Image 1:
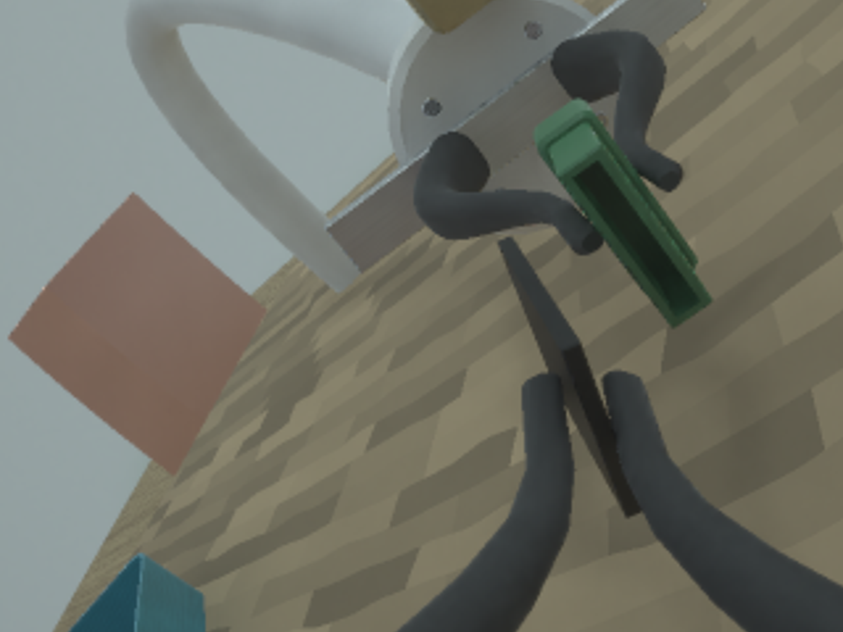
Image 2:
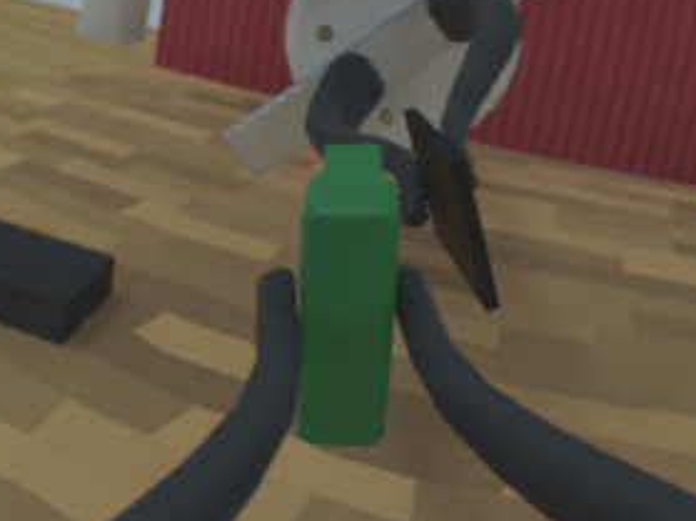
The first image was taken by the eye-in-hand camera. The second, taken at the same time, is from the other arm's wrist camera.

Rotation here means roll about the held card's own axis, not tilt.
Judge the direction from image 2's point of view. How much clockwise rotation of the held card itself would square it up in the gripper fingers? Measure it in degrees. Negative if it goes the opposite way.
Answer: -20
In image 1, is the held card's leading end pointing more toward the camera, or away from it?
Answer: away
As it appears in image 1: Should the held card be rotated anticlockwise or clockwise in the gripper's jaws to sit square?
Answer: clockwise
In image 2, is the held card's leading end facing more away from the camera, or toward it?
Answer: toward
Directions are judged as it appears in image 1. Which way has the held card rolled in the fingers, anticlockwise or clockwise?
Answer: anticlockwise
